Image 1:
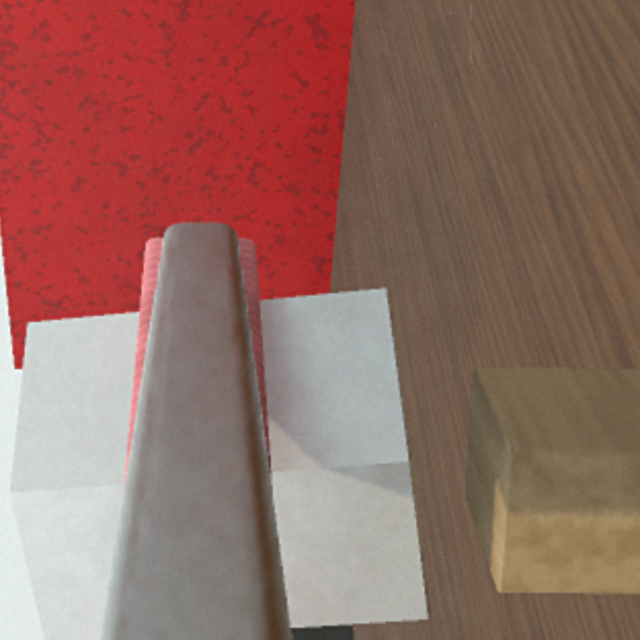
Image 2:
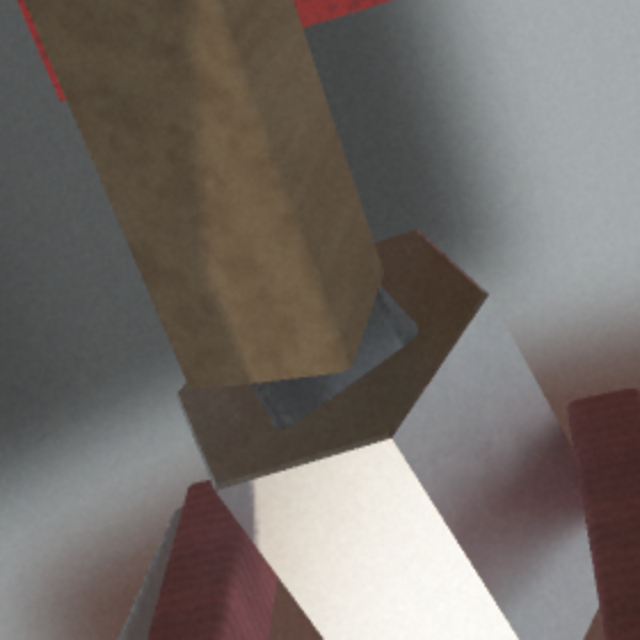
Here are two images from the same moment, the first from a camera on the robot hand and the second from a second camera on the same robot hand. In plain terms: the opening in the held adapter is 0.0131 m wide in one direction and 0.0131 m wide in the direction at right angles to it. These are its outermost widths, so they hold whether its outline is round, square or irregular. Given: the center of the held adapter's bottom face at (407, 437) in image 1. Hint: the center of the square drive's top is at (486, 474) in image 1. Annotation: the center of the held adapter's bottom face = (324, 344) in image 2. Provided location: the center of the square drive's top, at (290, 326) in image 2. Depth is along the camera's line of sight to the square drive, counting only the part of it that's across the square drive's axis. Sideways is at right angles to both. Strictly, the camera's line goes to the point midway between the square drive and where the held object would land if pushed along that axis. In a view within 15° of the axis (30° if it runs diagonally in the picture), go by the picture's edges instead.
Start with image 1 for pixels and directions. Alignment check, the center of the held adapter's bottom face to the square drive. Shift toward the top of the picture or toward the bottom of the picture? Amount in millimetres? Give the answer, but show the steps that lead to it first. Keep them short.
Leading end at (407, 437), square drive at (486, 474)
Gap along the axis ≈ 5.5 mm
Pushed straight on, it lands at (472, 437)
Its miss has a component of 37.0 px toward the top of the picture
Scale that way ≈ 12.9 px/mm
Offset = 37.0 / 12.9 = 2.9 mm
Answer: Down, 2.9 mm
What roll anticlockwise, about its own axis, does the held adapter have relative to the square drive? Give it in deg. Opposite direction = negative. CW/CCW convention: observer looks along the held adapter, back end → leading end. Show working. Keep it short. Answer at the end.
Across its leading end, its midline runs from (389, 296) to (430, 606)
Matched to the square drive, that would run from (396, 356) to (422, 541)
So it's rolled about 34° clockwise
Answer: -34
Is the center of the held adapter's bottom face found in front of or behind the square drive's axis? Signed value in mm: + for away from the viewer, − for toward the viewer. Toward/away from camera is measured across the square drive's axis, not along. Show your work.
Image 1: leading end at (407, 437), square drive at (486, 474)
Image 2: leading end at (324, 344), square drive at (290, 326)
Let g be the gap along the axis, d the offset away from image 1's camera, and s the offset downward in image 1
s ≈ -2.9 mm
In image 1 it looks 6.3 mm out along the axis: 0.97 g + 0.23 d = 6.3
In image 2 it looks 2.1 mm across the axis (right is positive): 0.87 d + 0.5 s = 2.1
Solving: g = 5.5 mm, d = 4.1 mm
Answer: 4.1
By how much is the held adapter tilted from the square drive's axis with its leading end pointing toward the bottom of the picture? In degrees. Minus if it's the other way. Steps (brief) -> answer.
Leading end at (407, 437)
30 mm back along its center line: (64, 465)
If it were straight, that would be at (54, 433)
The difference has a component of 31.4 px toward the bottom of the picture
At about 12.34 px/mm, that's 31.4 / 12.34 = 2.5 mm
Its back end leans asin(2.5 / 30) = 5° that way, so its leading end points toward the top of the picture
Answer: -5
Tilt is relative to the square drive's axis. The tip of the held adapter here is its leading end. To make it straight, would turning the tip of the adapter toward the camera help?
No
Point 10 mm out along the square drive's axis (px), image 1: (362, 473)
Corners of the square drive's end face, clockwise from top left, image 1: (473, 363), (512, 450), (500, 598), (464, 495)
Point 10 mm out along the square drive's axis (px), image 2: (329, 429)
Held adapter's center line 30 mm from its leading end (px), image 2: (475, 582)
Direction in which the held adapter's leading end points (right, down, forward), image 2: [-0.42, -0.82, -0.40]
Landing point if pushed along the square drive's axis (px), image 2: (304, 288)
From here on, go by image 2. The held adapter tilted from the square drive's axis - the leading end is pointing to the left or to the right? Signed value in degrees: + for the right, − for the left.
-10
